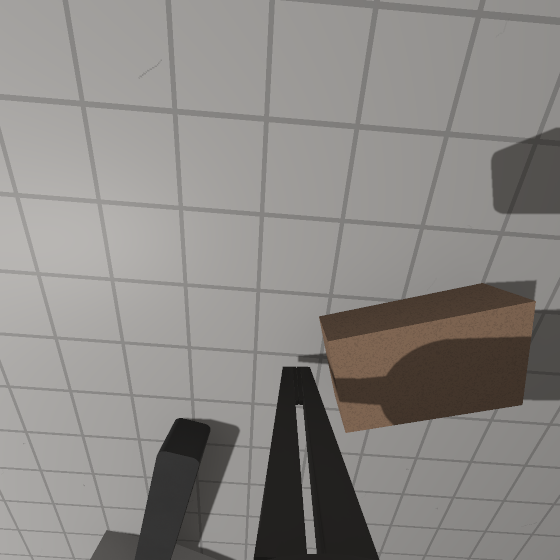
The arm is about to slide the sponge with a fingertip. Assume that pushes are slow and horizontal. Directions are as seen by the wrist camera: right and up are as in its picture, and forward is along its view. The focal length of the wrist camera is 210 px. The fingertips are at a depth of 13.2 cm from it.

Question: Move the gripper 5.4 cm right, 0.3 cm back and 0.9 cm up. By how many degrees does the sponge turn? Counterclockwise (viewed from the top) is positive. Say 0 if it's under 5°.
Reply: 0
